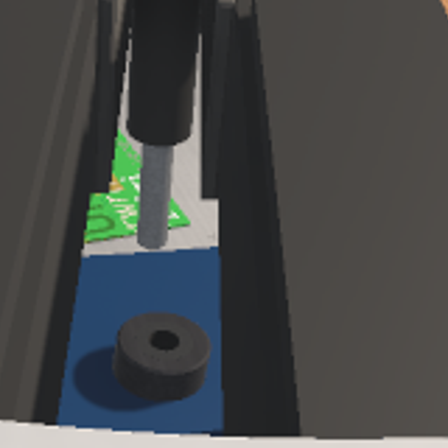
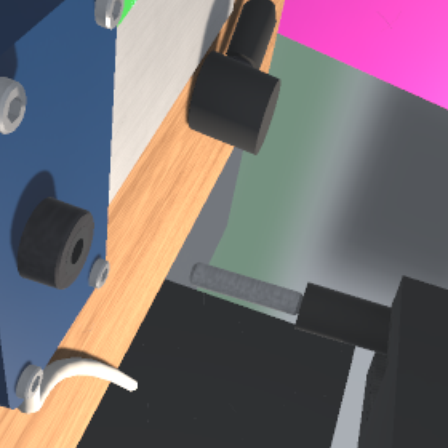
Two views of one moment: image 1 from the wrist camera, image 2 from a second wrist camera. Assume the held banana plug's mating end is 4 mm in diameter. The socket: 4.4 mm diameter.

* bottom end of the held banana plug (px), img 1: (151, 243)
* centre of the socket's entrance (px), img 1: (164, 340)
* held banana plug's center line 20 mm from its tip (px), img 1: (160, 115)
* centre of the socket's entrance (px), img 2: (77, 251)
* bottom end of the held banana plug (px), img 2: (192, 272)
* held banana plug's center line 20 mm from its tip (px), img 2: (312, 308)
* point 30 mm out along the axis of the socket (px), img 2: (261, 314)
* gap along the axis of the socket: 18 mm
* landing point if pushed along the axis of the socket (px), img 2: (78, 232)
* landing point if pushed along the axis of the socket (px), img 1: (137, 341)
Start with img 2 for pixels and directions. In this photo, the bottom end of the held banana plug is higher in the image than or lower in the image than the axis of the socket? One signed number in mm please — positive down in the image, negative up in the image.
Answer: -3
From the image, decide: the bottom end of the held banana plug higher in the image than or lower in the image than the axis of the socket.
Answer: higher
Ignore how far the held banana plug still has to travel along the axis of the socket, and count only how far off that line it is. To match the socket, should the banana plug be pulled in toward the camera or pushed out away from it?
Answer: Pushed out
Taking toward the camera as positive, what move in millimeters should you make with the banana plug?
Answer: -3 mm
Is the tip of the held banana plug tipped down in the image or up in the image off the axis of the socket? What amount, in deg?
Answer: 3° down
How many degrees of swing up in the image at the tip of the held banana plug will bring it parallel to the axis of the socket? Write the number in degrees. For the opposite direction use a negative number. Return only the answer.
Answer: +3
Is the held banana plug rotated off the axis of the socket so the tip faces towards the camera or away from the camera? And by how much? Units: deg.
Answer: 2° away
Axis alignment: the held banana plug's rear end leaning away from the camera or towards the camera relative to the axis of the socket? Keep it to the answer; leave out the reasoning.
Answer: towards
